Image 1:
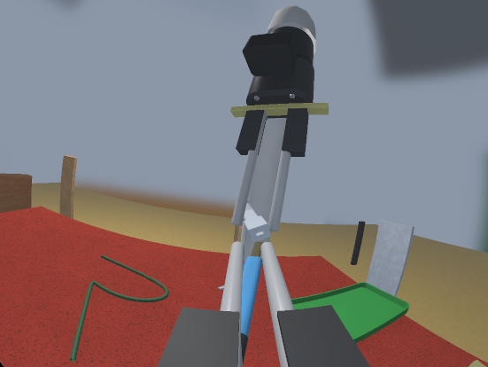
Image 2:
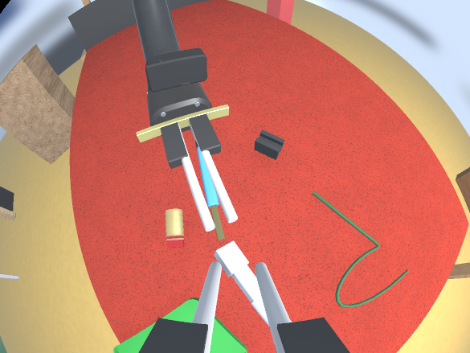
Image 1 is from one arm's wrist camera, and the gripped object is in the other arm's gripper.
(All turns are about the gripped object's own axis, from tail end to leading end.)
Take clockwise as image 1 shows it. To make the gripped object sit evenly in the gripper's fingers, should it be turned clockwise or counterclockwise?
Clockwise
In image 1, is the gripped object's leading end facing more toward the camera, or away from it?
Toward
